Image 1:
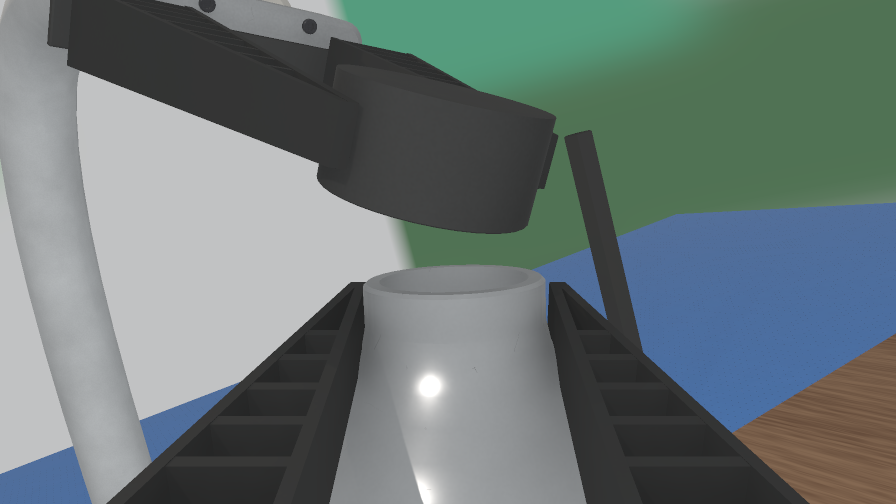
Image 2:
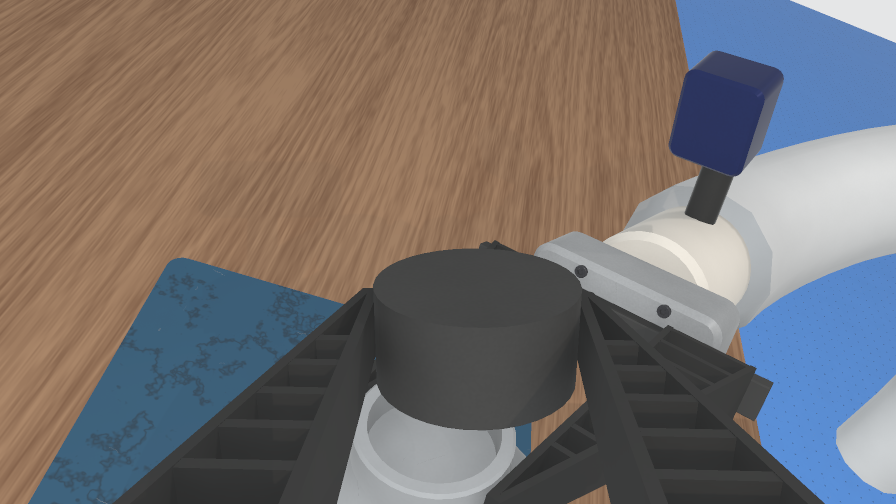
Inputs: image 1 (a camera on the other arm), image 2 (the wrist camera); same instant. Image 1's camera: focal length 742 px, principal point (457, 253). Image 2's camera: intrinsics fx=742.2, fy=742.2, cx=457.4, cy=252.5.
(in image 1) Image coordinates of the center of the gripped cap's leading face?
(423, 198)

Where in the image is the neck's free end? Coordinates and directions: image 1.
(454, 278)

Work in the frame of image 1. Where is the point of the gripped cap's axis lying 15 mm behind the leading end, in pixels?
(439, 128)

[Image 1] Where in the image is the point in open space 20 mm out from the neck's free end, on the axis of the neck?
(450, 187)

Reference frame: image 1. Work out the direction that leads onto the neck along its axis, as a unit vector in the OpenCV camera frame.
[0.04, 0.99, 0.13]

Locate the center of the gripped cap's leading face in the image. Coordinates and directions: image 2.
(475, 375)

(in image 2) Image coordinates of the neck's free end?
(435, 426)

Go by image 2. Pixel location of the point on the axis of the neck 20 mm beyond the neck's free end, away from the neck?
(444, 367)

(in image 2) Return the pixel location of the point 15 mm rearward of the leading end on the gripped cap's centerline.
(476, 315)

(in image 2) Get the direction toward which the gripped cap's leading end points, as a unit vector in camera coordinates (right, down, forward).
[-0.01, 0.94, 0.34]

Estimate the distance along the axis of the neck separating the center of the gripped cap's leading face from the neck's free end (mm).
18

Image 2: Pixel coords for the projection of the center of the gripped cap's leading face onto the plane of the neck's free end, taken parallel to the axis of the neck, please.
(465, 428)

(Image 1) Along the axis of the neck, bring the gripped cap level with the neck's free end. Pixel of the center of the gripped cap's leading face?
(427, 282)

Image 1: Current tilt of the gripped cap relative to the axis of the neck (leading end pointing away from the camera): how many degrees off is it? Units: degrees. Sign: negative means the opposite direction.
9

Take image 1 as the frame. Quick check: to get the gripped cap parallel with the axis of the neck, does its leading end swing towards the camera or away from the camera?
towards

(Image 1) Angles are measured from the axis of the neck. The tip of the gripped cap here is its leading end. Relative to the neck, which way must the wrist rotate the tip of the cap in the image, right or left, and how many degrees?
Right, 15 degrees

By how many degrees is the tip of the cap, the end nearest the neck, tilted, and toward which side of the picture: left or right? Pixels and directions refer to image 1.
15° to the left

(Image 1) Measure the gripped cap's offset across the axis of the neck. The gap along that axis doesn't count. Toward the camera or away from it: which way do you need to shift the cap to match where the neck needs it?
Away

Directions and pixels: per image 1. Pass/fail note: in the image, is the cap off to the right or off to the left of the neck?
Off to the left

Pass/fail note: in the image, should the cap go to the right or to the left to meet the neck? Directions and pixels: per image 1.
To the right

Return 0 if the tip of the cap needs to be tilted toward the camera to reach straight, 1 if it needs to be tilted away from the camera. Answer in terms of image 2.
1

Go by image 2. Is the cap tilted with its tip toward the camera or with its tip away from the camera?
It's tilted 15° with its tip toward the camera.
